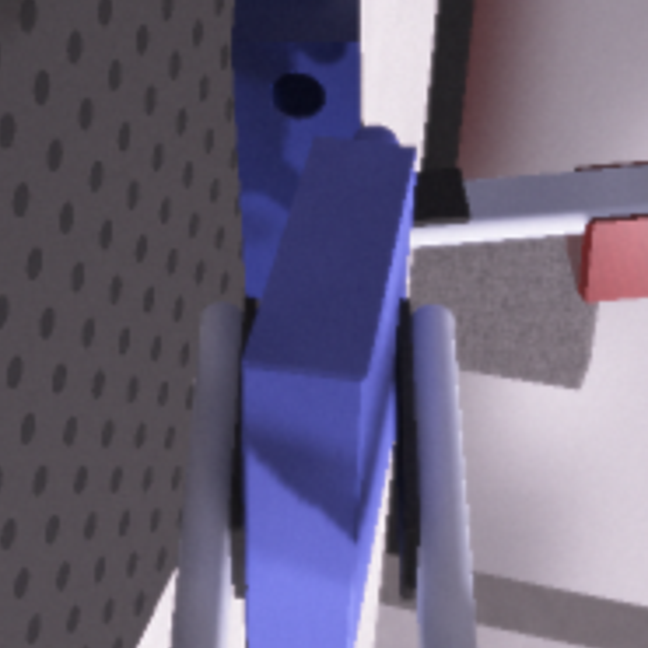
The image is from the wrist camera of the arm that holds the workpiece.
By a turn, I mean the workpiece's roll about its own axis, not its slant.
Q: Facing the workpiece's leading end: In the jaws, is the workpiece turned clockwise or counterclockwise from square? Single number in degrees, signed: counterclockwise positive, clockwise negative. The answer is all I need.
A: 1.1
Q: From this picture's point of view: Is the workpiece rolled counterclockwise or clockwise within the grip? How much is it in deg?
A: 1.1° clockwise
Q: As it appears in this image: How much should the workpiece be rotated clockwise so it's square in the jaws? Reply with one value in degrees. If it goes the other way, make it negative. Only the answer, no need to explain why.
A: -1.1
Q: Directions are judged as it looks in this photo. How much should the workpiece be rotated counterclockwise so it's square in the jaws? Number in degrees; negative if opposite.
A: 1.1
